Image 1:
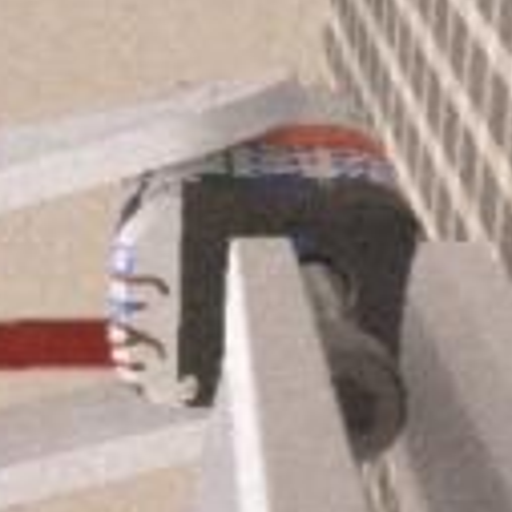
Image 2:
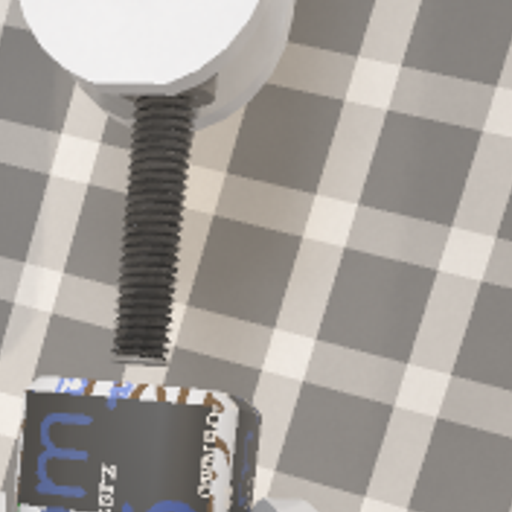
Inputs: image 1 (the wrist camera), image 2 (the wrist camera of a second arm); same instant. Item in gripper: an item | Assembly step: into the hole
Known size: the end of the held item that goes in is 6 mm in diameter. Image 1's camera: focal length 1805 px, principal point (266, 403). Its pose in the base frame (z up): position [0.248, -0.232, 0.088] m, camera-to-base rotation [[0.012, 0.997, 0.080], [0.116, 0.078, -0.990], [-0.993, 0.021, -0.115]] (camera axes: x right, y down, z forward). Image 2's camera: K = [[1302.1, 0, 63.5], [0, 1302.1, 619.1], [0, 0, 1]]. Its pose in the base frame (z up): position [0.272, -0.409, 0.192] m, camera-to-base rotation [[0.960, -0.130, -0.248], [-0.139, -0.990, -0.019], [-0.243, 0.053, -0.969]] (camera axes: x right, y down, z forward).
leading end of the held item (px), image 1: (311, 295)
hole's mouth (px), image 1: (311, 294)
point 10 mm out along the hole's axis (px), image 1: (319, 327)
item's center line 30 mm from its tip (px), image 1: (344, 409)
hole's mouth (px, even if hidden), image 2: (143, 390)
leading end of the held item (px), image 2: (139, 363)
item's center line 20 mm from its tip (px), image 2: (160, 151)
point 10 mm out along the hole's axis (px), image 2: (153, 285)
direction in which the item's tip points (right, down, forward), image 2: [-0.09, 0.99, 0.14]
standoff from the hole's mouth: 2.5 mm
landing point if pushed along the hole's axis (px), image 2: (136, 389)
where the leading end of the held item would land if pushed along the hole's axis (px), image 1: (309, 287)

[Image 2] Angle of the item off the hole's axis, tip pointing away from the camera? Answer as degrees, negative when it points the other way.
0
